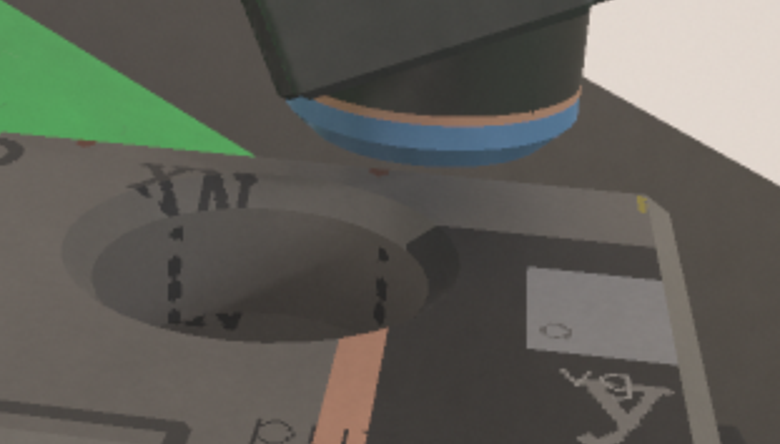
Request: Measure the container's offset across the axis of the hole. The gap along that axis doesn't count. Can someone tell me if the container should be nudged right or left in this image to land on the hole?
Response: It should be nudged left.
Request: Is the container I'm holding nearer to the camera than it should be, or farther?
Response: It's farther than it should be.
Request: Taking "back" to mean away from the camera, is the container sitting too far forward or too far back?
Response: too far back
